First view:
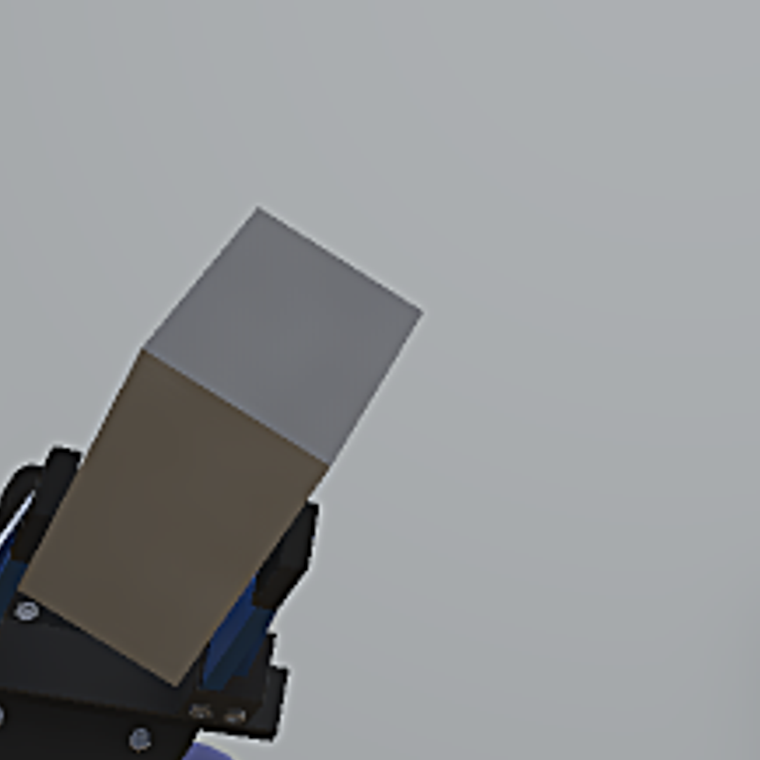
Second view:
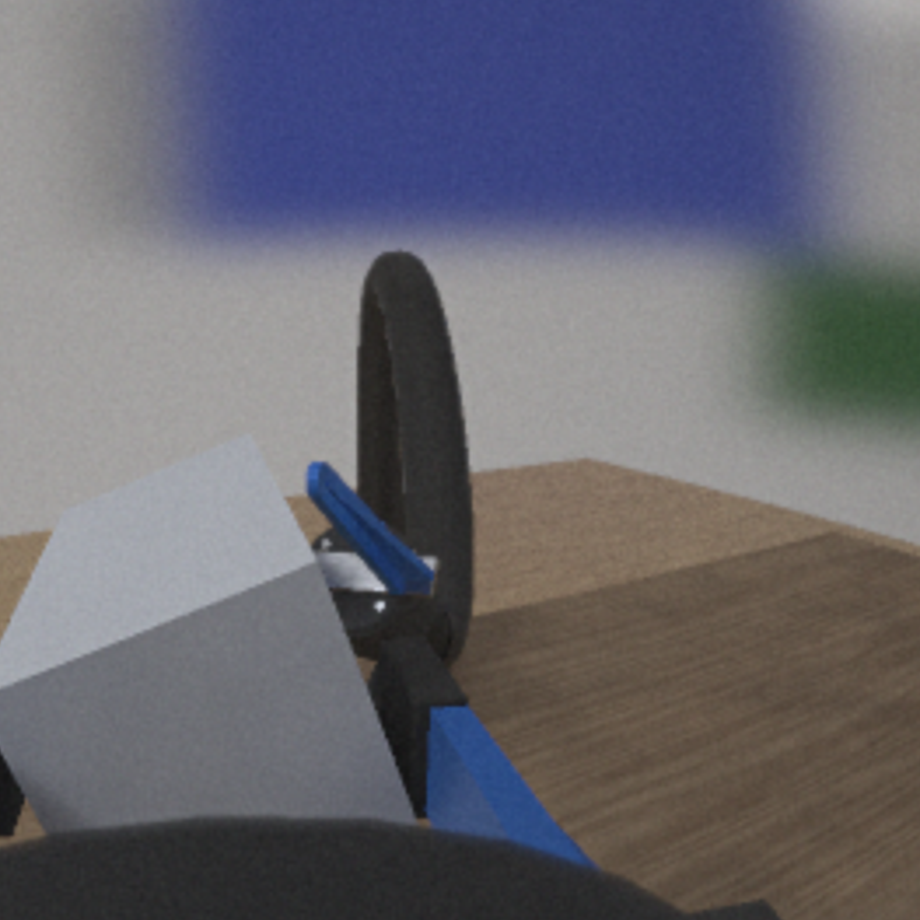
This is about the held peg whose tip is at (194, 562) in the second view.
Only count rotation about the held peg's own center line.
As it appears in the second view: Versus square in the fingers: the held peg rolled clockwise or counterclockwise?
counterclockwise
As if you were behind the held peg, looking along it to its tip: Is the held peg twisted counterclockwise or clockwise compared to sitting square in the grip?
counterclockwise
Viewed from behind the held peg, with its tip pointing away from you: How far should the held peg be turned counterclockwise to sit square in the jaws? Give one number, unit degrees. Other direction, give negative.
-20.0
